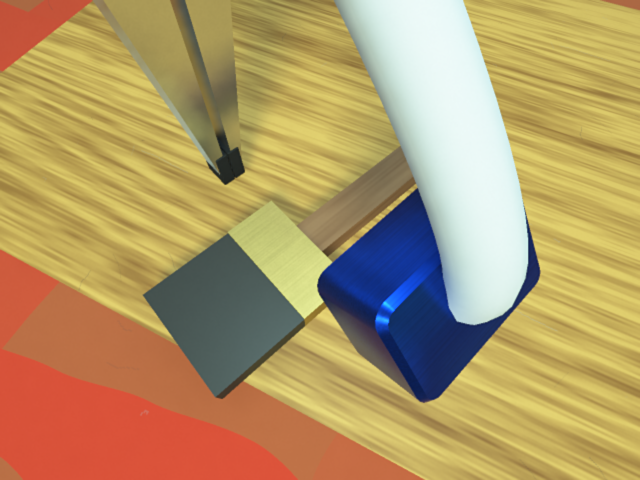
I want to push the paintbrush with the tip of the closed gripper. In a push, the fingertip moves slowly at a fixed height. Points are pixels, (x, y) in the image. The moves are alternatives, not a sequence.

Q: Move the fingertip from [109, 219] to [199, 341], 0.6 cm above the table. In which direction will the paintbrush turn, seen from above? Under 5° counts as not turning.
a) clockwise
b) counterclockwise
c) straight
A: b

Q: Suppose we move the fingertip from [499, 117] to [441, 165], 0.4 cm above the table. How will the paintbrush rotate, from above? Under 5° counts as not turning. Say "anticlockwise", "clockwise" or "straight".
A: straight

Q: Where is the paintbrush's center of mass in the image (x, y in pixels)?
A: [304, 247]
